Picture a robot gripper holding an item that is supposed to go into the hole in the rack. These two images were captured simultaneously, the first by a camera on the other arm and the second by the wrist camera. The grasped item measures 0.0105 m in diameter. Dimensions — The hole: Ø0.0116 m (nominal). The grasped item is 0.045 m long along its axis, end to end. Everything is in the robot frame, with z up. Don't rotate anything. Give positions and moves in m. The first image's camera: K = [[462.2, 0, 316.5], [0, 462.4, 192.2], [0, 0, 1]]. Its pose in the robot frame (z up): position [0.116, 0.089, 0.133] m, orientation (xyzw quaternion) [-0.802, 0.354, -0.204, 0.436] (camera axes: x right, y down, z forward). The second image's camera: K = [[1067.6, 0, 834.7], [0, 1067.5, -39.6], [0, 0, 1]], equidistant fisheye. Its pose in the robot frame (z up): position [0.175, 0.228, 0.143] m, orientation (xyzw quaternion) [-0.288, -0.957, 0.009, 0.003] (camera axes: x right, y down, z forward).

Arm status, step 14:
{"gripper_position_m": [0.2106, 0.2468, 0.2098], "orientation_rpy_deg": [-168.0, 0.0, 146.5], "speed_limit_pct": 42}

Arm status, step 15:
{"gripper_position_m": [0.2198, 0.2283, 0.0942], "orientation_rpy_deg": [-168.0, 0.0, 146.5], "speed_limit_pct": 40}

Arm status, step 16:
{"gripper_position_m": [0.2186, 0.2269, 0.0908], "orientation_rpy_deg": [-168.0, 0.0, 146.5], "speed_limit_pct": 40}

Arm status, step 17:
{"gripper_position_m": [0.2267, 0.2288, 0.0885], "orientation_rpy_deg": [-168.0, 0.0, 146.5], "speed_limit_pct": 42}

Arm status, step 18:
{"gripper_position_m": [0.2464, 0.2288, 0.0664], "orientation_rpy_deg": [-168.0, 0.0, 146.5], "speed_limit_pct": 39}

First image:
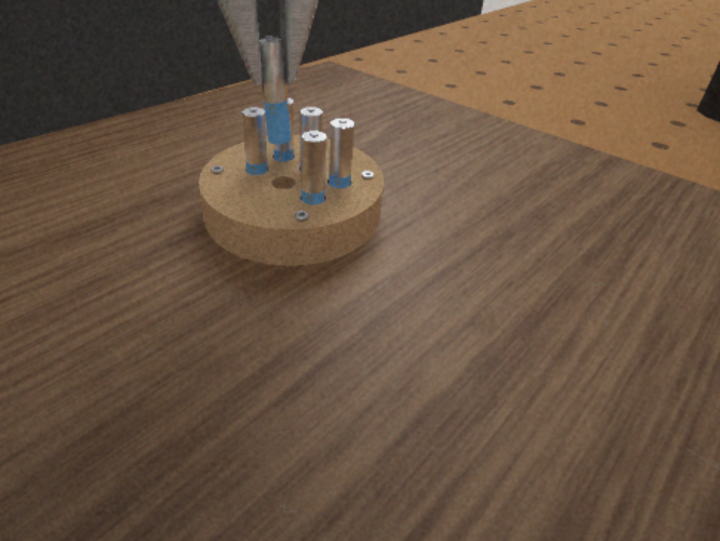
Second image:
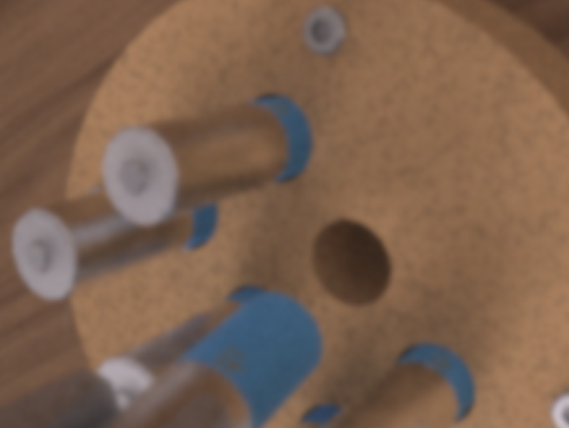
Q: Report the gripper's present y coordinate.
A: 0.2288
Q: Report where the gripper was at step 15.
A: [0.2198, 0.2283, 0.0942]
